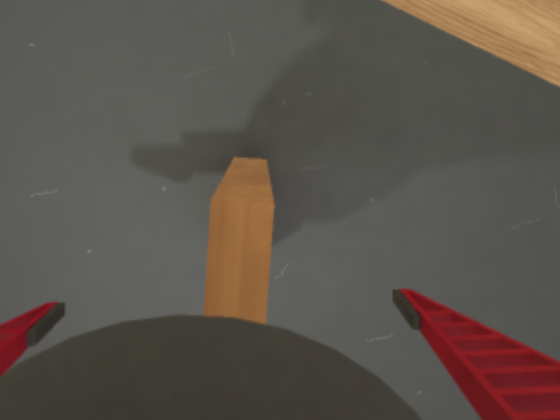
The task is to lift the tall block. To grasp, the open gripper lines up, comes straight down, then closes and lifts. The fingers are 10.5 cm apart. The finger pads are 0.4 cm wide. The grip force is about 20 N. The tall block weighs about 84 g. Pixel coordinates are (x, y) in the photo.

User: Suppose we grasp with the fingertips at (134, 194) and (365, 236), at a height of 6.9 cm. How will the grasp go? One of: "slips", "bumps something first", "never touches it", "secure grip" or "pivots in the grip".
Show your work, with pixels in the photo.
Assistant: Way in: clear.
The fingers overlap it by 4.5 cm from their tips.
Width at the pads: 2.0 cm
Once gripped, the pads press on it about 5° from head-on.
Weight: about 84 g
Center of mass: (243, 235), 1.4 cm horizontally from the middle of where it's gripped
The pads can hold that.
Answer: secure grip
